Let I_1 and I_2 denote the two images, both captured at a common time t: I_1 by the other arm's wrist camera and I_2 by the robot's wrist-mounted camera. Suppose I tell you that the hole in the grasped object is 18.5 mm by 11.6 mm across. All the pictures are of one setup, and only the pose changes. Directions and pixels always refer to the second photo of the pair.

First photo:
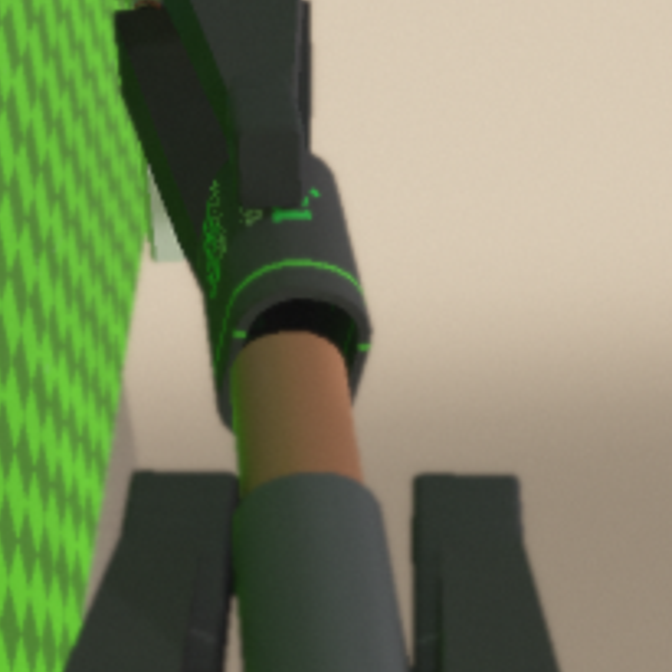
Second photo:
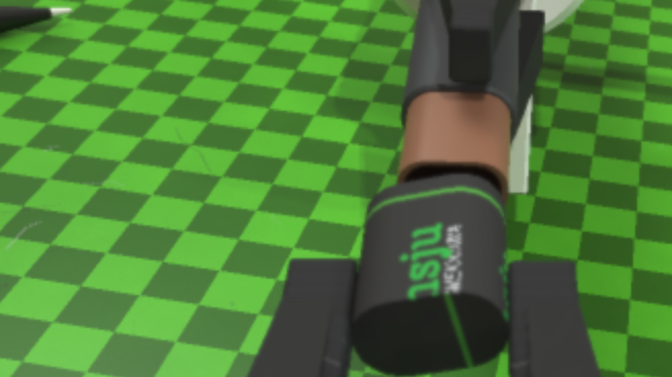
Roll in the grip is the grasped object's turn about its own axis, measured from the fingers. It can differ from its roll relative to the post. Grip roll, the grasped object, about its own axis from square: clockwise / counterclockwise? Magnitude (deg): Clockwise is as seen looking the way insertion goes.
counterclockwise, 13.4°

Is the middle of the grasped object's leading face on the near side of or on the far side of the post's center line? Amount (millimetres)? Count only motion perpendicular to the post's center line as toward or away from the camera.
near side, 1 mm

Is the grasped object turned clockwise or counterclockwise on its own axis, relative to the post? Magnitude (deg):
counterclockwise, 13.4°

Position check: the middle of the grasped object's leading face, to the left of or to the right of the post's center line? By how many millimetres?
left, 2 mm

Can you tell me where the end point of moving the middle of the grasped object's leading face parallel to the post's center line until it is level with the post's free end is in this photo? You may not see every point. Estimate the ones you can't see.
(439, 184)

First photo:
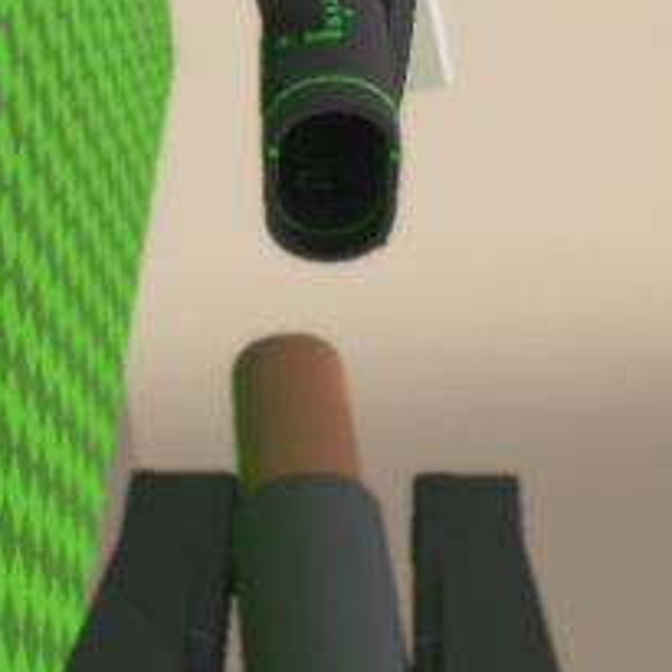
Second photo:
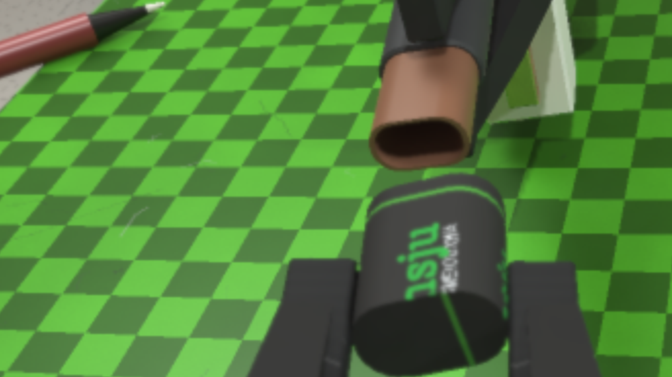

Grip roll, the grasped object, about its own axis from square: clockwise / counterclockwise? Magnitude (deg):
counterclockwise, 16.4°

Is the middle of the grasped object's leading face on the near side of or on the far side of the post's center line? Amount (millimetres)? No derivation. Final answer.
near side, 9 mm

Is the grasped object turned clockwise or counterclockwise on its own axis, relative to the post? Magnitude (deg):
counterclockwise, 3.5°

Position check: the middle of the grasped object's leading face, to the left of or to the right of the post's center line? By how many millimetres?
right, 5 mm

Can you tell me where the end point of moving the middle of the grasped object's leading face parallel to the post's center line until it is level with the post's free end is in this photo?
(452, 106)

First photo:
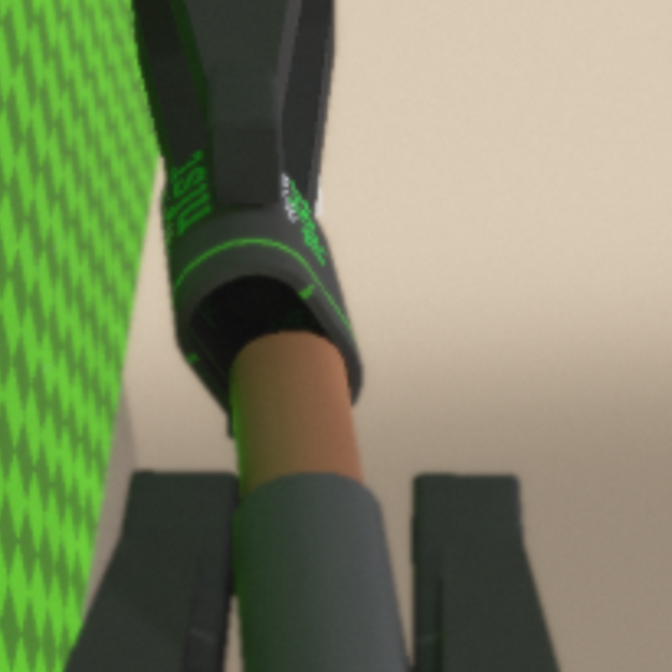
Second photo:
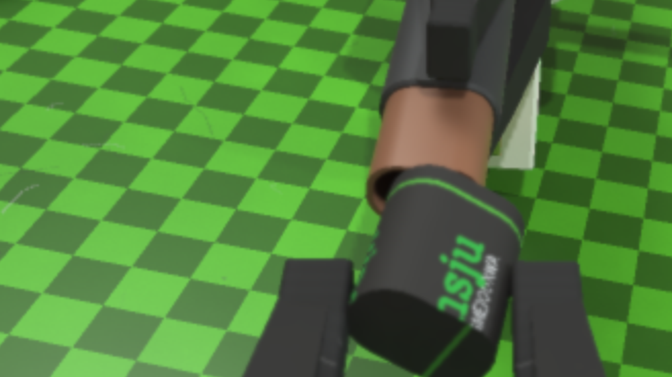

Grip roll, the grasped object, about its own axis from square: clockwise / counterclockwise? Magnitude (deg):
clockwise, 28.2°

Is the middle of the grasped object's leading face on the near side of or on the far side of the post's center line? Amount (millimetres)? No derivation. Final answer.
far side, 1 mm

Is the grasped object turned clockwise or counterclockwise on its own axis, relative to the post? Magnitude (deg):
clockwise, 28.5°

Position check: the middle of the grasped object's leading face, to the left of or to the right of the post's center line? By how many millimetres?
right, 5 mm

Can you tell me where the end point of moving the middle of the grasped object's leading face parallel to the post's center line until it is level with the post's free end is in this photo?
(458, 206)
